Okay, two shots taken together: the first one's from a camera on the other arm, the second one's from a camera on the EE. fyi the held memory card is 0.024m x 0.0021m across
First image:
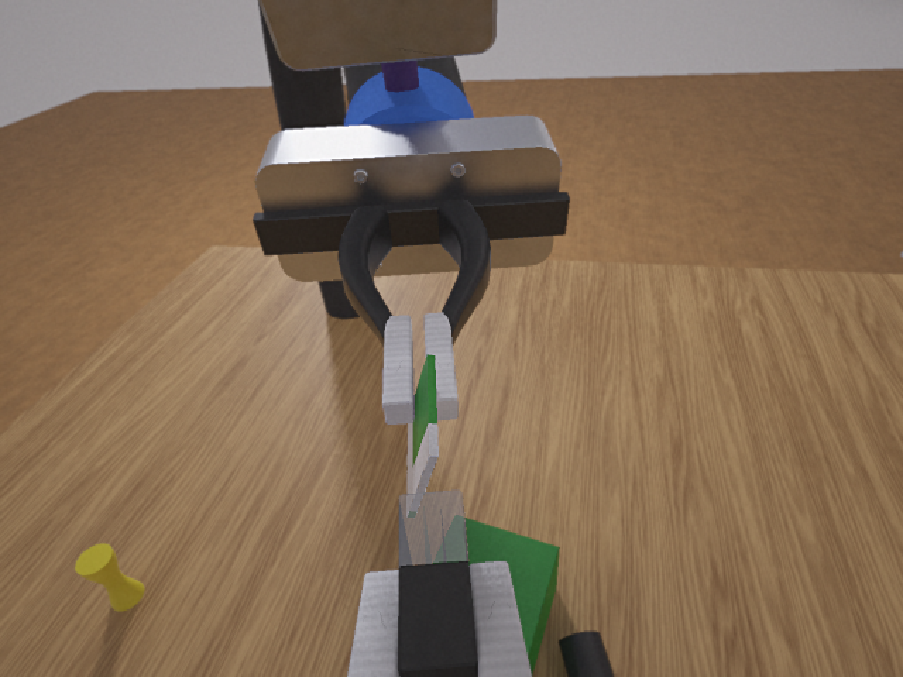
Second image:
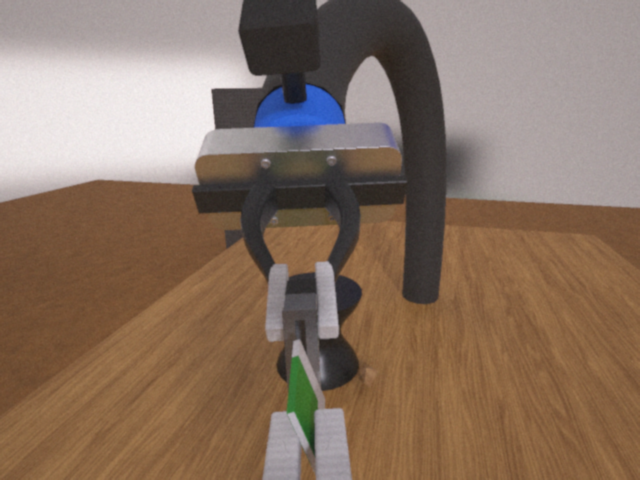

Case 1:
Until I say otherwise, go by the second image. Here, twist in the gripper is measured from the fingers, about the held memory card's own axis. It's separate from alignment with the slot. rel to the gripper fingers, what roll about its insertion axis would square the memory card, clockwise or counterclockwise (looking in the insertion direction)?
clockwise
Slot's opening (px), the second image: (302, 353)
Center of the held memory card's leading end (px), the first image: (421, 489)
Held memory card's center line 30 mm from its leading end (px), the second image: (307, 443)
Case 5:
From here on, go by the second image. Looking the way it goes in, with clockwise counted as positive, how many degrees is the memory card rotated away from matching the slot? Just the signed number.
-17
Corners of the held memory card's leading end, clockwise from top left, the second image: (293, 340), (299, 338), (324, 398), (318, 399)
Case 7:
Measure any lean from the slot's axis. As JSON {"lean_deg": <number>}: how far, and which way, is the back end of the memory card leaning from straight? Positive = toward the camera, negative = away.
{"lean_deg": -3}
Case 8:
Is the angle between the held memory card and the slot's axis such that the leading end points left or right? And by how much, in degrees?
Right, 1°
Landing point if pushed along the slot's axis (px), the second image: (309, 352)
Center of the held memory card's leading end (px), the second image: (309, 370)
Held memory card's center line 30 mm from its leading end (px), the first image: (420, 392)
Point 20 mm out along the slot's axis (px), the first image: (432, 454)
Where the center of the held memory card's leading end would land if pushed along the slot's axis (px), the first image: (422, 535)
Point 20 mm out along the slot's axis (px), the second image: (300, 388)
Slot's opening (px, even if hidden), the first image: (435, 534)
